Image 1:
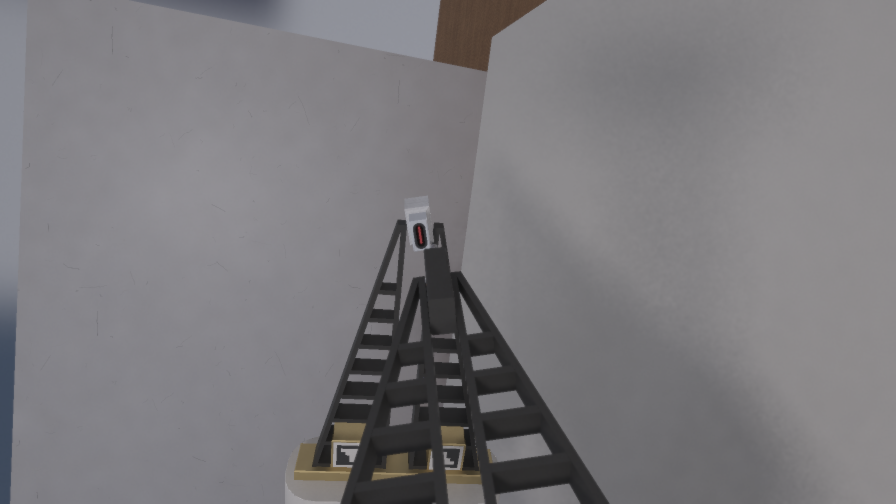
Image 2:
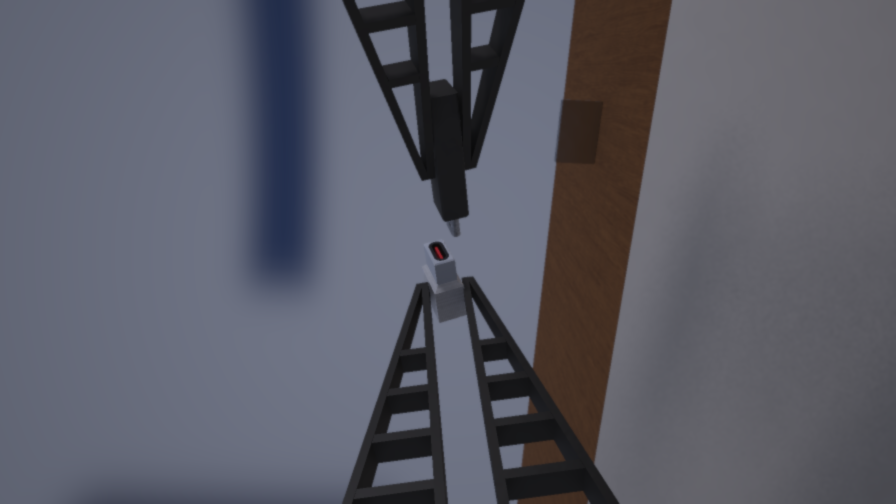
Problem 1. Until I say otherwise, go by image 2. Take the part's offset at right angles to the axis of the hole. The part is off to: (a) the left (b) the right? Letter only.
b

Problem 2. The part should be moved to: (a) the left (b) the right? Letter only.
a

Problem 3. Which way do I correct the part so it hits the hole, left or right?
left

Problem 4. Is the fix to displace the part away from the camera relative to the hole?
Yes

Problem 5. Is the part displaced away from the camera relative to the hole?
No
